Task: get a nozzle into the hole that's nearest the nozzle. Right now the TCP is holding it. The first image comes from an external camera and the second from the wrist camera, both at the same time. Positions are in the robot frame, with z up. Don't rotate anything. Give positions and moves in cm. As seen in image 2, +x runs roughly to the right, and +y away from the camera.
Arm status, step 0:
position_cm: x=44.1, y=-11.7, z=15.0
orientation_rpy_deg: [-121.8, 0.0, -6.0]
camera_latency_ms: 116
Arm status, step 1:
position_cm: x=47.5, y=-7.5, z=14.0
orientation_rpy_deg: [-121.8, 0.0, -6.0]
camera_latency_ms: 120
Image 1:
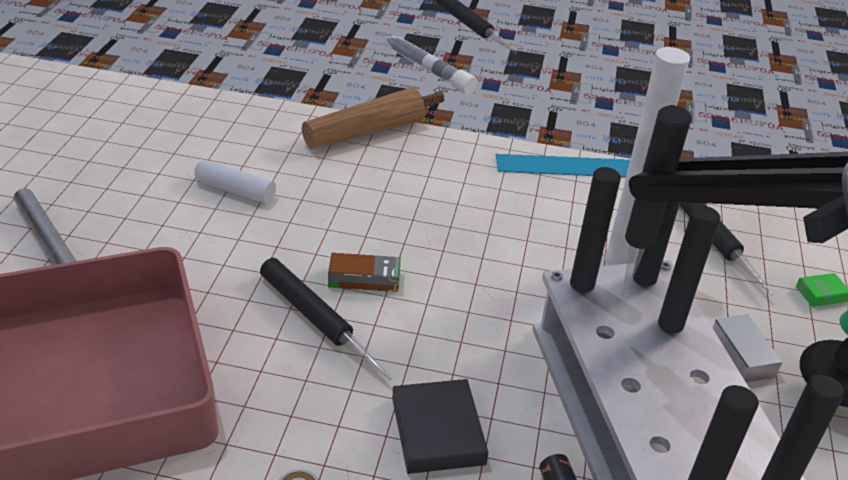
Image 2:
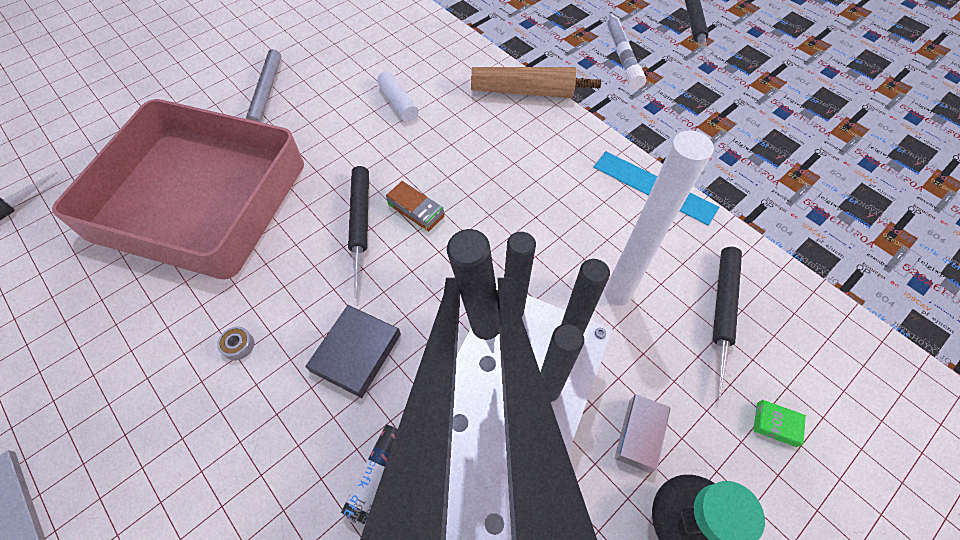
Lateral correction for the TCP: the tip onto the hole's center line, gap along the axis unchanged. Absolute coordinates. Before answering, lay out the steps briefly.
Now at x=47.5, y=-7.5, z=14.0
Move by x=-0.2, y=0.3, z=0.0
x: 47.5 - 0.2 = 47.3
y: -7.5 + 0.3 = -7.2
z: 14.0 + 0.0 = 14.0
Answer: x=47.3, y=-7.2, z=14.0
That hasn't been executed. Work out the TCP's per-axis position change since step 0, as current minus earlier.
x=3.4, y=4.2, z=-1.0
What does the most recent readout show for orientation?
[-121.8, 0.0, -6.0]
